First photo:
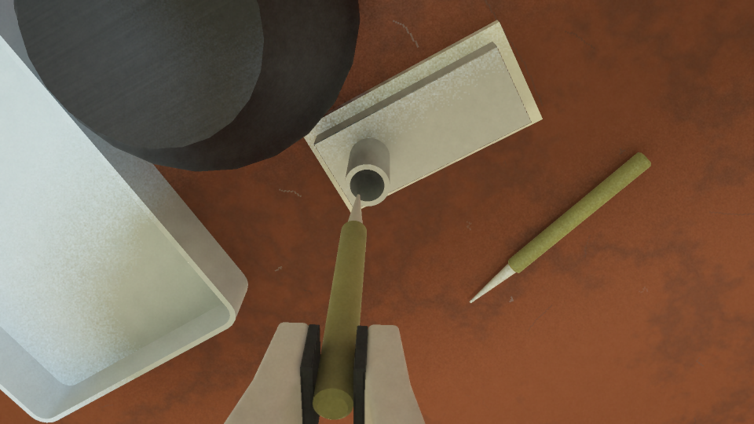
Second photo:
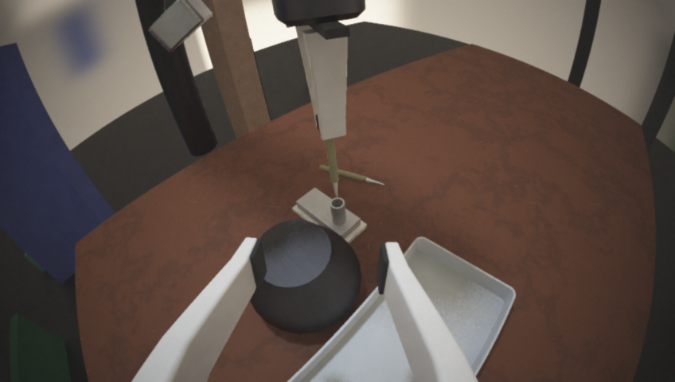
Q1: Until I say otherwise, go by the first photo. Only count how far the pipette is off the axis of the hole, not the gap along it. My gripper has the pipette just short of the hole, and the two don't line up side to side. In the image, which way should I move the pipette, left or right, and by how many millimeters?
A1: Right, 2.7 mm
